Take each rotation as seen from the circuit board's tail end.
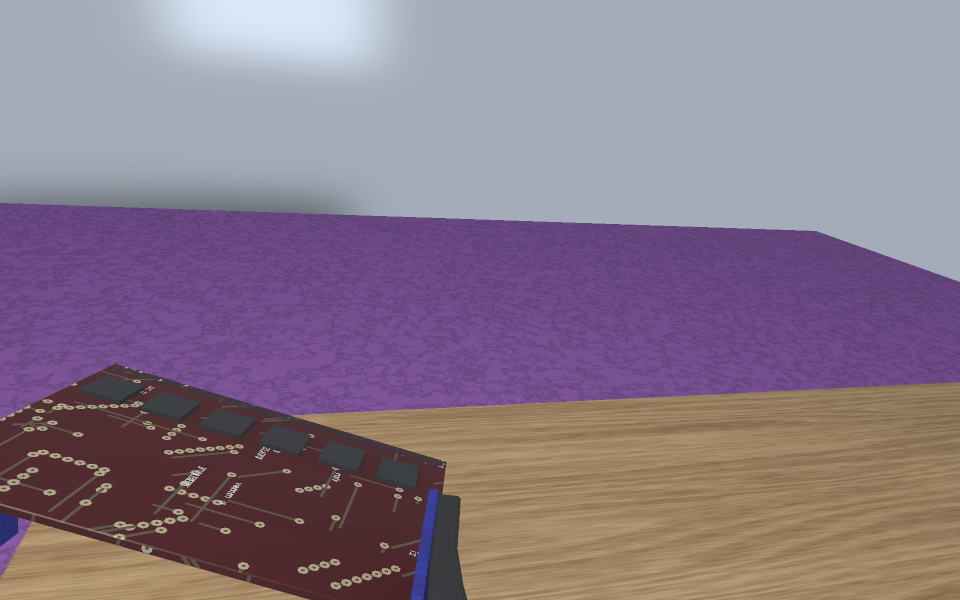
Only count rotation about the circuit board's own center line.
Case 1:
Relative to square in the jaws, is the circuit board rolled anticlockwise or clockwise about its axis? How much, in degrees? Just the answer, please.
clockwise, 12°
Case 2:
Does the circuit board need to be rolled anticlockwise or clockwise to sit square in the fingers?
anticlockwise
